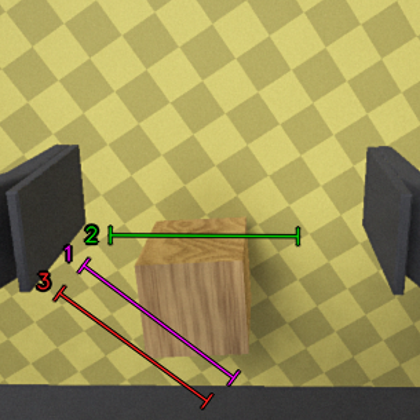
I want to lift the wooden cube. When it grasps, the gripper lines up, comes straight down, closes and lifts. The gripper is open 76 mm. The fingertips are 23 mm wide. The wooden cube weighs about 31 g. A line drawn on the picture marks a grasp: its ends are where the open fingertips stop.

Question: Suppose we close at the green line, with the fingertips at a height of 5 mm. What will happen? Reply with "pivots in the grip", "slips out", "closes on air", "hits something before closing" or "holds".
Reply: holds
